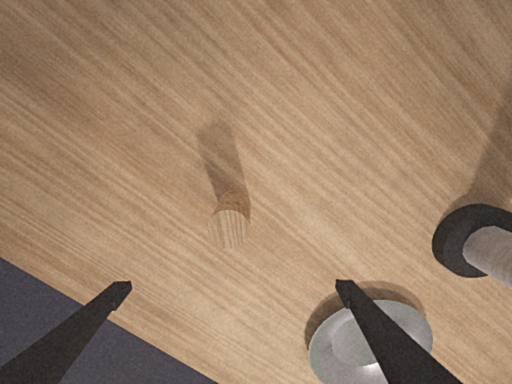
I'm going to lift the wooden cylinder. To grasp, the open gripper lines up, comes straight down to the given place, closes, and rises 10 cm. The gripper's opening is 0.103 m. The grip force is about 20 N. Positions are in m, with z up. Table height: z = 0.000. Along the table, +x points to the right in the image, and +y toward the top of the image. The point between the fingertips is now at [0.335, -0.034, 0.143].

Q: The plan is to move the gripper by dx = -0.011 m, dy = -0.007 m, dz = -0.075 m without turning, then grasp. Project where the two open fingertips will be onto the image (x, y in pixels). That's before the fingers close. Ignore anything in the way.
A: [169, 230] and [289, 230]

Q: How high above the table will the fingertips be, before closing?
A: 0.067 m

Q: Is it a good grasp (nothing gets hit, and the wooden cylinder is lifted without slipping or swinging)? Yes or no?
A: No

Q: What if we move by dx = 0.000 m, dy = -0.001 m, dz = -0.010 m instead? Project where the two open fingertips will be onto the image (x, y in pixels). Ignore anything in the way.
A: [142, 273] and [328, 272]
